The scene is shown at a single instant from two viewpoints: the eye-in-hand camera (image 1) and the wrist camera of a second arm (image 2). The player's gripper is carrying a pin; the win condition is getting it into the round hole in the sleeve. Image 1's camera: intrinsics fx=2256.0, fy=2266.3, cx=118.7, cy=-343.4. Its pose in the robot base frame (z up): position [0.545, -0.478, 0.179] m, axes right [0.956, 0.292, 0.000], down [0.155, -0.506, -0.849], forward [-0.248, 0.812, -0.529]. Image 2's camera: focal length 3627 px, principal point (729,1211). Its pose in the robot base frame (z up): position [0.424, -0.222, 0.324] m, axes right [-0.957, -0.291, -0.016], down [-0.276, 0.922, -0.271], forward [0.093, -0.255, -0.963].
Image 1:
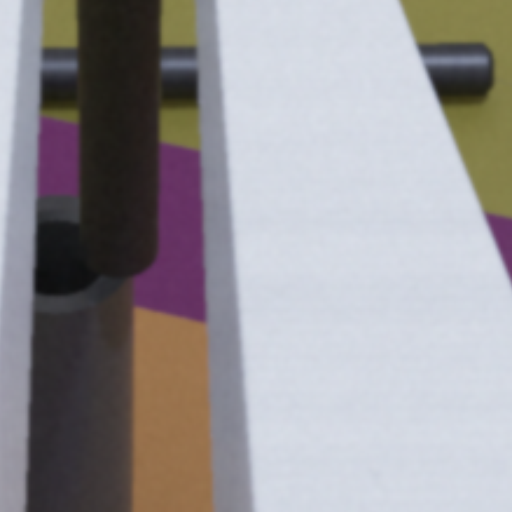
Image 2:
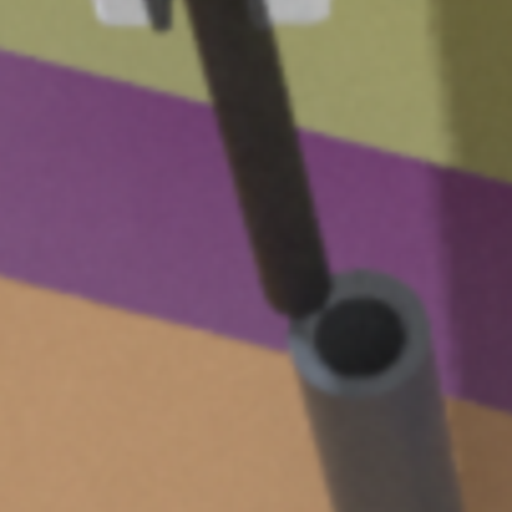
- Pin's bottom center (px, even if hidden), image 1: (119,256)
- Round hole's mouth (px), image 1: (56,252)
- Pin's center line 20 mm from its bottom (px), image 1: (119,57)
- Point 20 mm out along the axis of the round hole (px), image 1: (52,56)
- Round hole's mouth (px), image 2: (358,333)
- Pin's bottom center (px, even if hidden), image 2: (299,292)
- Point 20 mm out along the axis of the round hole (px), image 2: (330,207)
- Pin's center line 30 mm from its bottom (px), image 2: (248,91)
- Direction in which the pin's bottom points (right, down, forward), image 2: [0.02, 0.27, 0.96]
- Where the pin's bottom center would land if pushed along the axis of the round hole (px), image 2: (302,306)
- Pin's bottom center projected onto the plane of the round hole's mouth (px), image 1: (119,278)
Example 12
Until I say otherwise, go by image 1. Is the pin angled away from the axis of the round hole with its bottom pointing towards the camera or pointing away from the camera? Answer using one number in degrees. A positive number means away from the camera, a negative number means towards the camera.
0
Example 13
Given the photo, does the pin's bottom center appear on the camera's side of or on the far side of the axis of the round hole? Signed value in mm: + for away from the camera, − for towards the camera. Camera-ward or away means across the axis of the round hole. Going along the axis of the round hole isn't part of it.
-3
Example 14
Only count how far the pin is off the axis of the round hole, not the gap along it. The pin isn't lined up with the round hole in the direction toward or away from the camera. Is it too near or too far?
Too near
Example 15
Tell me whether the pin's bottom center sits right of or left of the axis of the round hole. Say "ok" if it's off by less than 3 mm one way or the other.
Right
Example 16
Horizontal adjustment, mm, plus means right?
-5 mm
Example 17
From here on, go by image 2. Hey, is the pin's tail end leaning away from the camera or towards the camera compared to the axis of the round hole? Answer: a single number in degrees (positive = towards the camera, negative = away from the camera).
0
